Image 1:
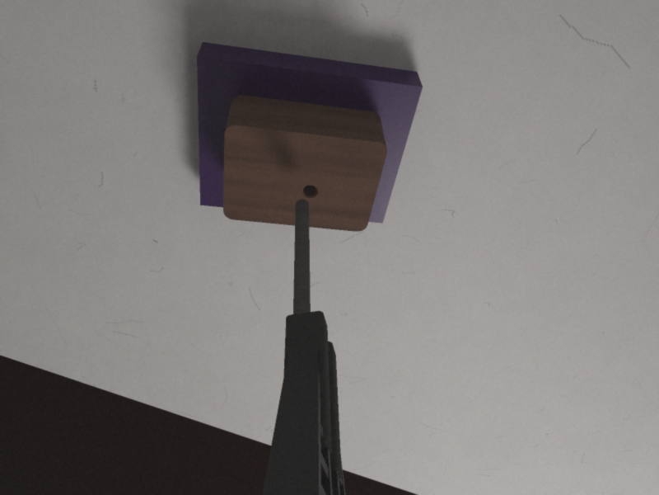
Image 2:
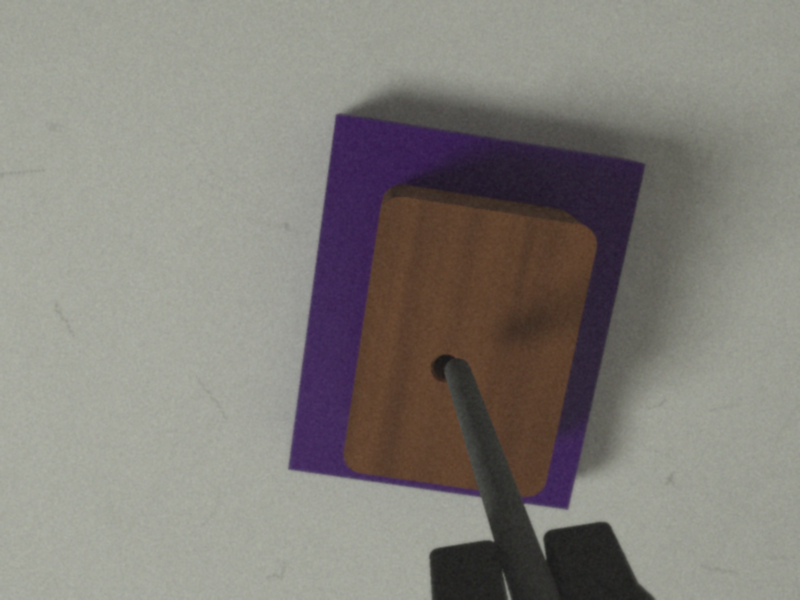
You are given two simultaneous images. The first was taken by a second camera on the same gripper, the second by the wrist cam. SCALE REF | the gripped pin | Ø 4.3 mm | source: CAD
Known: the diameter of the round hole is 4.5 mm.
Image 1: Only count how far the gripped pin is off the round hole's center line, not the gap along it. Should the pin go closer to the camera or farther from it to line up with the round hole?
Farther

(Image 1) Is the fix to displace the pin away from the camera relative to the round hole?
Yes

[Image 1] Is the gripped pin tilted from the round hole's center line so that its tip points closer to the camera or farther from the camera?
Farther

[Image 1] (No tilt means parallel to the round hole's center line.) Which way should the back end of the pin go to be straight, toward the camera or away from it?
Away from the camera, by 3°.

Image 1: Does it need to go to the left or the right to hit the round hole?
right

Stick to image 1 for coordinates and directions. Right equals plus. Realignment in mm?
2.4 mm
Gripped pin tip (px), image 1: (302, 204)
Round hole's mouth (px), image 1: (309, 191)
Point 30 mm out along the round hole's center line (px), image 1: (310, 254)
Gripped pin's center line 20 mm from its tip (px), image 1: (302, 245)
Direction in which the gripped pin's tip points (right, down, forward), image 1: [-0.04, -0.65, 0.76]
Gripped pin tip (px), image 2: (457, 370)
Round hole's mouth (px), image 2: (446, 367)
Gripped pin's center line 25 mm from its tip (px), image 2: (478, 432)
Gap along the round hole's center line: 8.6 mm
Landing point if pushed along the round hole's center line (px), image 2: (454, 354)
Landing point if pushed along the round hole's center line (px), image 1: (302, 188)

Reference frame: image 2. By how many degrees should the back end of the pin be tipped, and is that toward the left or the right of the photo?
3°, toward the left.

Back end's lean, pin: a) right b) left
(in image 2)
a

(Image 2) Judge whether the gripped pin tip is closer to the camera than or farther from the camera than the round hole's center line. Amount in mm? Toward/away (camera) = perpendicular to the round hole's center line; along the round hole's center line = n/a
2.1 mm closer

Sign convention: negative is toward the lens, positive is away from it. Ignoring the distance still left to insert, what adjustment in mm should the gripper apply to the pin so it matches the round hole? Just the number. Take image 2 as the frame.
2.1
